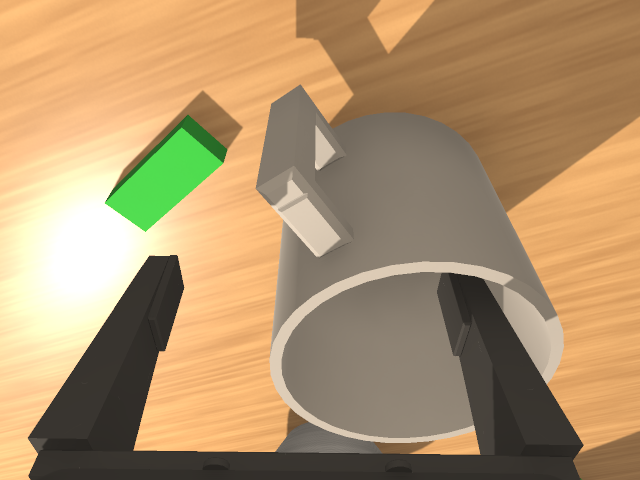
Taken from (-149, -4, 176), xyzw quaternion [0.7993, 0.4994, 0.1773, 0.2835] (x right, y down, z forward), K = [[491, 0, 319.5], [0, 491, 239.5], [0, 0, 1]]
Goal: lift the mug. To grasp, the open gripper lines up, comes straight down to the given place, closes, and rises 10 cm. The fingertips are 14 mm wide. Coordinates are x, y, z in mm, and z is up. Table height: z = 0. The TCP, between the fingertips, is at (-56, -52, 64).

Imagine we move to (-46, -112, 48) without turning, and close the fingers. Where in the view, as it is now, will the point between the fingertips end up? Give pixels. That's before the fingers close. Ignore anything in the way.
(185, 312)

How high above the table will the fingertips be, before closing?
48 mm

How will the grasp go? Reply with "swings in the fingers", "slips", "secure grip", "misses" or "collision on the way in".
collision on the way in
